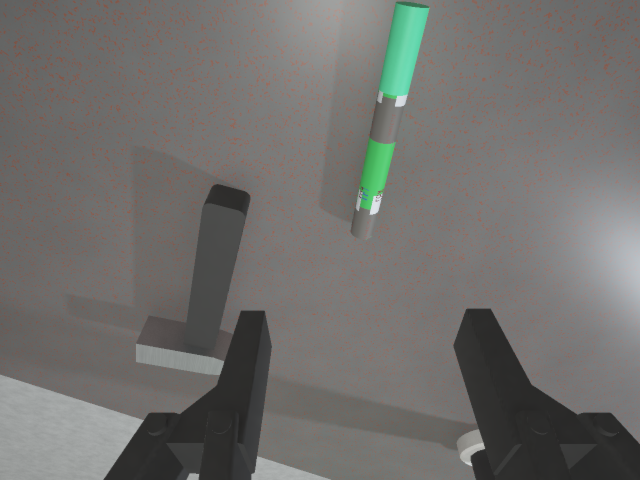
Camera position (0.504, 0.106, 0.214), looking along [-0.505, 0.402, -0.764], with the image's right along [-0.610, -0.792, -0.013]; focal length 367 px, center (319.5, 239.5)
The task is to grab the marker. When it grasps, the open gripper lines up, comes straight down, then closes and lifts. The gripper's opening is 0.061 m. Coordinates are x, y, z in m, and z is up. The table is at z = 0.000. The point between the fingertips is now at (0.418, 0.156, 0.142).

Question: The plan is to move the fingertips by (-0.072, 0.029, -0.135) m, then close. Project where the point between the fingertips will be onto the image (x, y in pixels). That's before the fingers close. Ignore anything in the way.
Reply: (369, 238)

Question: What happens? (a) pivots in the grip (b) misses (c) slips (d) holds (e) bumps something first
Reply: d
